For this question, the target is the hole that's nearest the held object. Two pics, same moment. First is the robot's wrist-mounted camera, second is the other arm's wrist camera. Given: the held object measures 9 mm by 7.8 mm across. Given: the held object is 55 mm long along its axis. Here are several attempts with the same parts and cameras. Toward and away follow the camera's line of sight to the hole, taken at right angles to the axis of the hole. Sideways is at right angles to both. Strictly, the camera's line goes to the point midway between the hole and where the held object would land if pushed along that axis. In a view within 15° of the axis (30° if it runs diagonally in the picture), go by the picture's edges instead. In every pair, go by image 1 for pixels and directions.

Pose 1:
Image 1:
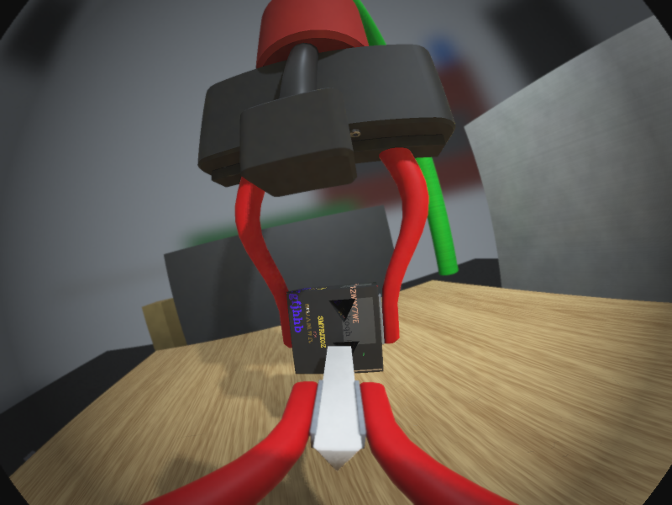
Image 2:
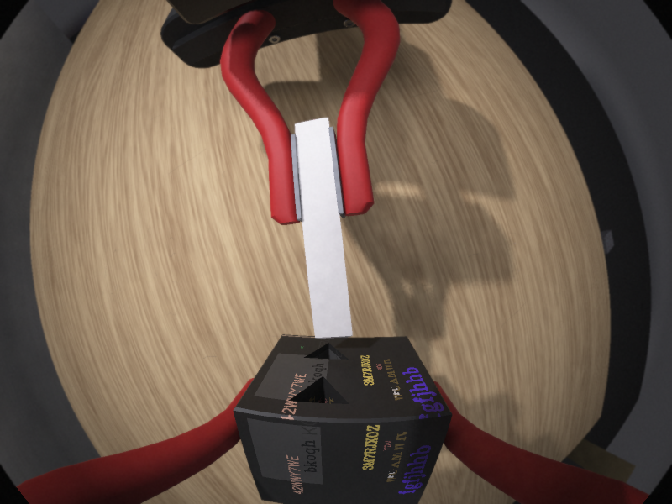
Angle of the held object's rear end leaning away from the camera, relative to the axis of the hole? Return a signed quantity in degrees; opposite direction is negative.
+2
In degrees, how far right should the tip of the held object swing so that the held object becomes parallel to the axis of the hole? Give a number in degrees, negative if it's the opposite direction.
+9
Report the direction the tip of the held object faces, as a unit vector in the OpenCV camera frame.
[0.02, 0.00, 1.00]

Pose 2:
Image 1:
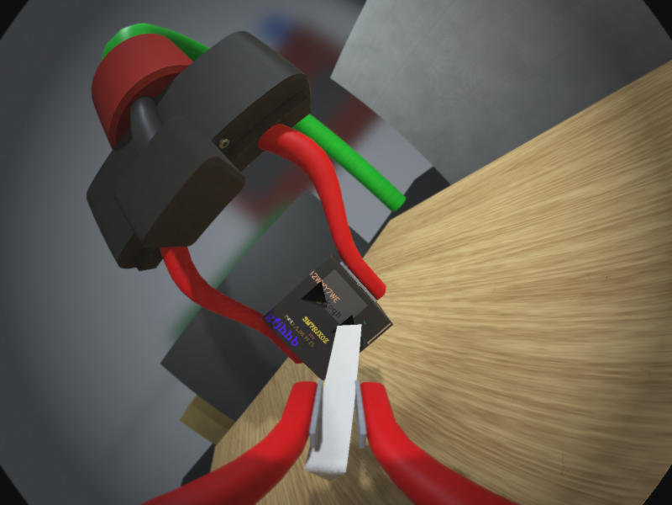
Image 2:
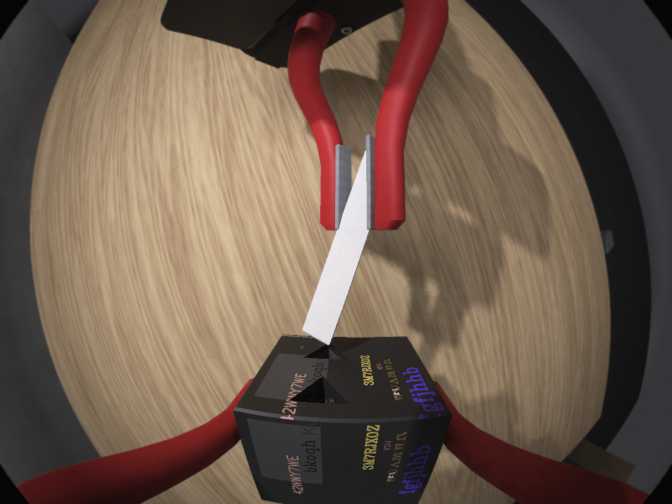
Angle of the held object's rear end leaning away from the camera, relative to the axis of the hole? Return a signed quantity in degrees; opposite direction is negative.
+19
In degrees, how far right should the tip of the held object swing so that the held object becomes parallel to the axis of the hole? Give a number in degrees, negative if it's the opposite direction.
-9
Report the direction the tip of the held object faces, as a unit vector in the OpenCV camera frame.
[0.13, -0.34, 0.93]

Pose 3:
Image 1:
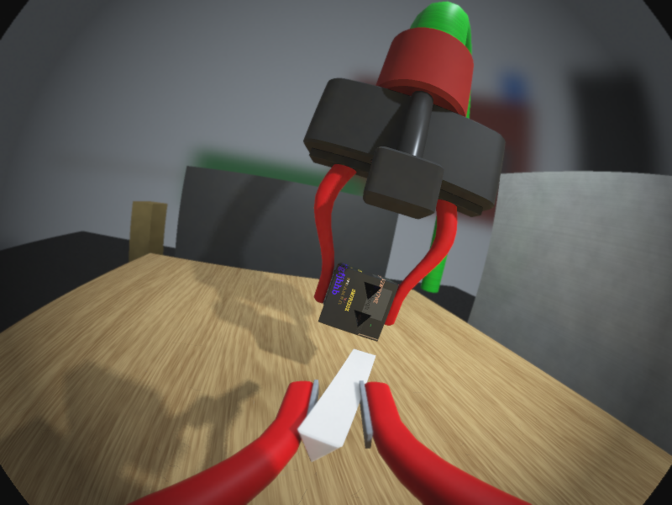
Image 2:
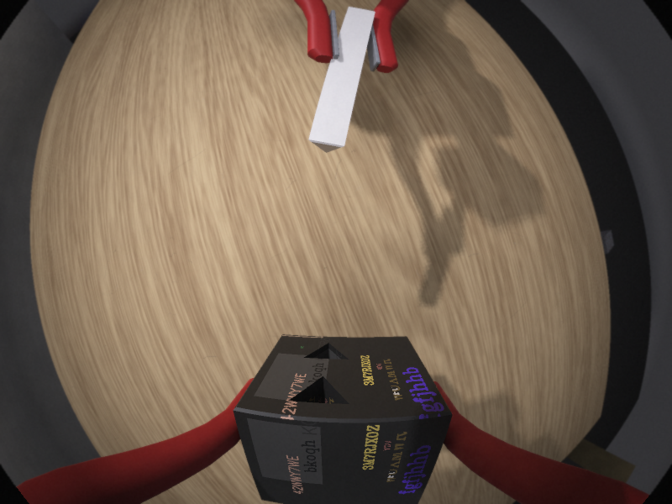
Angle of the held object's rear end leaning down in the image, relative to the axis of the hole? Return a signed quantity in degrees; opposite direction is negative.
-3
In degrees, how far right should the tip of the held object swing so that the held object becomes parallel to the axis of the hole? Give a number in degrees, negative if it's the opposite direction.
-11
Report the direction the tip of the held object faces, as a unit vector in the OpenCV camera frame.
[0.26, 0.07, 0.96]
